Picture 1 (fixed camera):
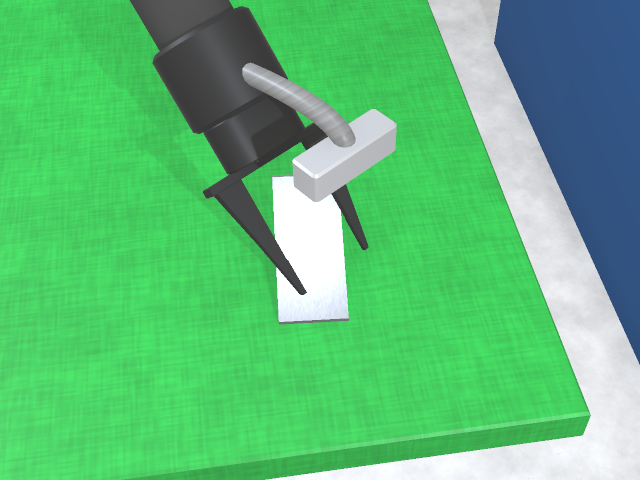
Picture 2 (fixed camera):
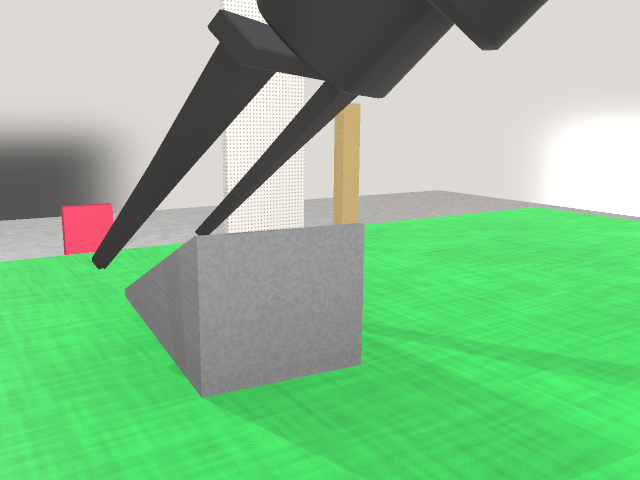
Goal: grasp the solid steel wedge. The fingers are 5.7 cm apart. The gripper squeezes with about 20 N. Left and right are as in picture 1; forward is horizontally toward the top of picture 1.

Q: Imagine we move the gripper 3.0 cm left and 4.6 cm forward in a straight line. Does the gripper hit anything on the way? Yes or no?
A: Yes
